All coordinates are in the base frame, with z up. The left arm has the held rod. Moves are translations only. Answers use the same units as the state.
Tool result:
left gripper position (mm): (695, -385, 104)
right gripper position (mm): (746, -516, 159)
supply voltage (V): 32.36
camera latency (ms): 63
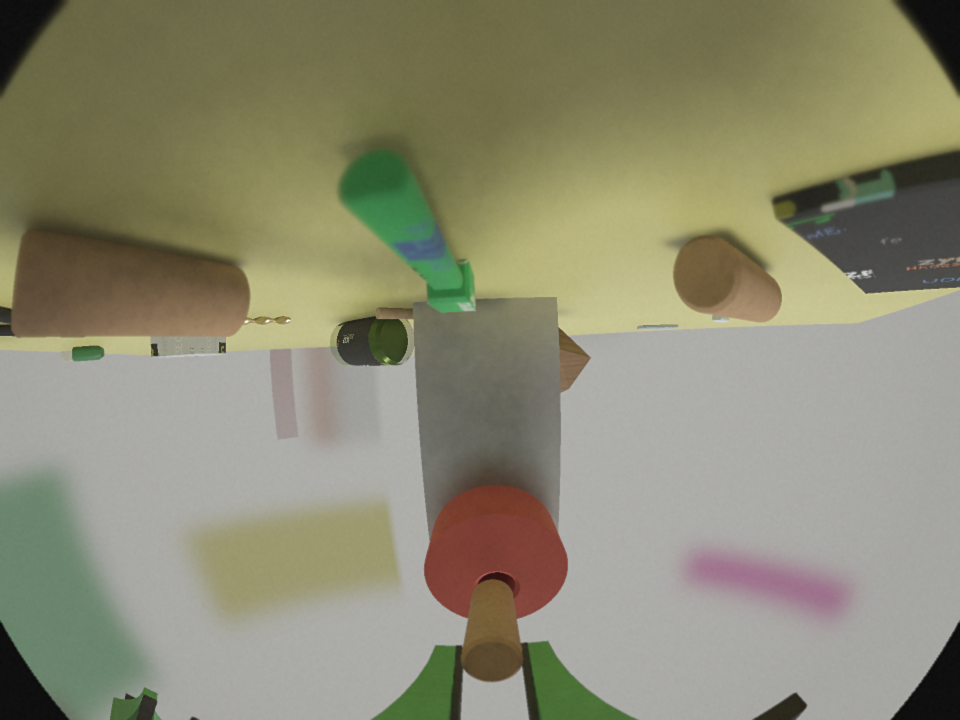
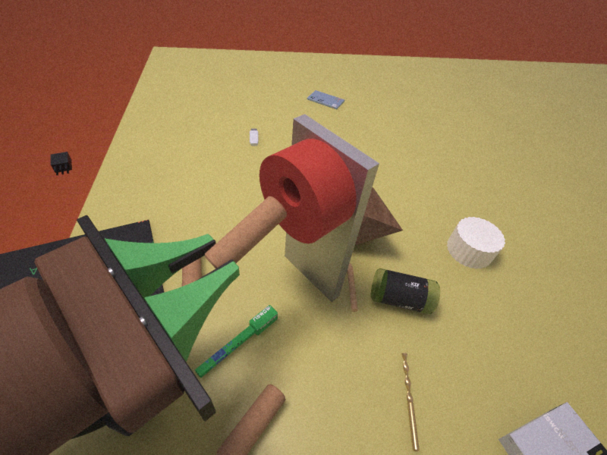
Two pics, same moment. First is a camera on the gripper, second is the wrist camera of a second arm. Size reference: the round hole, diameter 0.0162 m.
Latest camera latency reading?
63 ms
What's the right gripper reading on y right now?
-516
